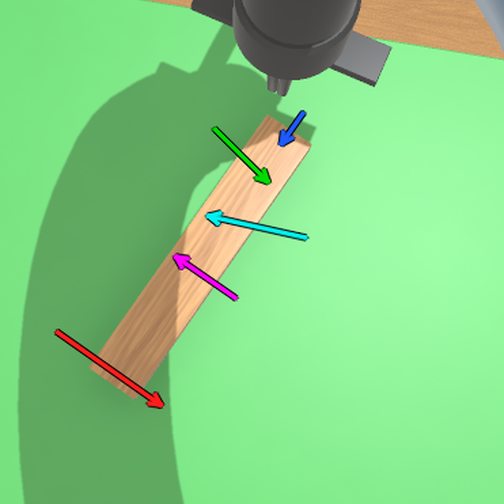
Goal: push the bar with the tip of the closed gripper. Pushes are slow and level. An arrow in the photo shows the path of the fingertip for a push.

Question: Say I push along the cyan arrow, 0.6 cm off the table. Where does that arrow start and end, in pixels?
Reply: From (305, 237) to (208, 216)

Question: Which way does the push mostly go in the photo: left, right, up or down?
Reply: left

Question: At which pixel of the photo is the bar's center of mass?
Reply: (202, 256)

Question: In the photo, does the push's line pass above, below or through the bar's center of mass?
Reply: Above it

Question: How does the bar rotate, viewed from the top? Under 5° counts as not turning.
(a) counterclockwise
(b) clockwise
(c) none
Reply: a
